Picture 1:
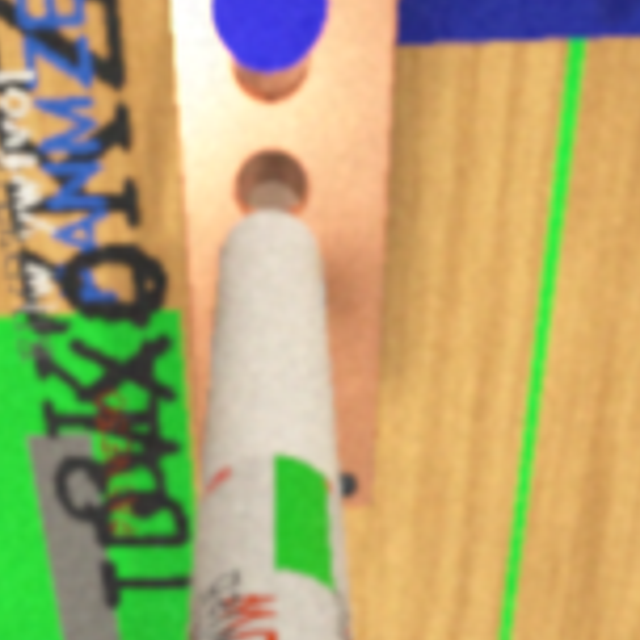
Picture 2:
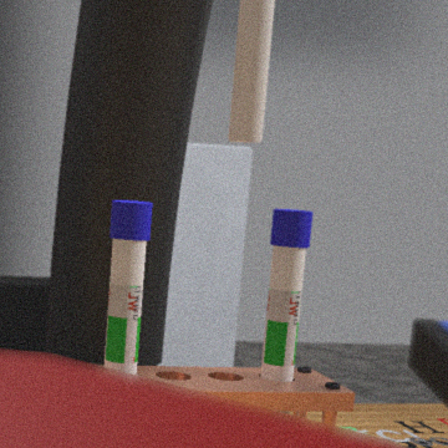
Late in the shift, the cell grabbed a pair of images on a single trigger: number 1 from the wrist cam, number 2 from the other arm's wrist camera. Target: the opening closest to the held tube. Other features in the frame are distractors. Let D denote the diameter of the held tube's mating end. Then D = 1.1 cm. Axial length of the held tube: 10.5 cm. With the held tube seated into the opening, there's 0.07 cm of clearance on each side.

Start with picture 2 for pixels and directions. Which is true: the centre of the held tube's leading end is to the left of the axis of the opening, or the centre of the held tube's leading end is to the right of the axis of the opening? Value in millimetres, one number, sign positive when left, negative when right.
0.6

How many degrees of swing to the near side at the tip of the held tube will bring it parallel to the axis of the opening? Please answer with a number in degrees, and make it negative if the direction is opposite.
0

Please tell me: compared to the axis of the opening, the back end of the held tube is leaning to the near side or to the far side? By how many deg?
0°
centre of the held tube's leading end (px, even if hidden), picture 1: (269, 261)
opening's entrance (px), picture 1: (269, 59)
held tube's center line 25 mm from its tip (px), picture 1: (269, 364)
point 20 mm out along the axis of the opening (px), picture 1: (270, 96)
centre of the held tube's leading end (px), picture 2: (244, 141)
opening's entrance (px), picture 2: (225, 376)
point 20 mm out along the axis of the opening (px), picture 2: (230, 319)
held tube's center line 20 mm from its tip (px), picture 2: (250, 80)
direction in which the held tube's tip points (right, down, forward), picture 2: [-0.06, 0.99, 0.15]
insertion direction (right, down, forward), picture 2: [-0.06, 0.99, 0.15]
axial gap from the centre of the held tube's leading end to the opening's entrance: 80.2 mm
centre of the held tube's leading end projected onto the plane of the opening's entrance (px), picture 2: (223, 376)
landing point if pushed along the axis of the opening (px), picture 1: (268, 63)

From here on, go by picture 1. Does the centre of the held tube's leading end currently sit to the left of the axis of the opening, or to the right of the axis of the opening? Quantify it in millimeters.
0.2 mm left
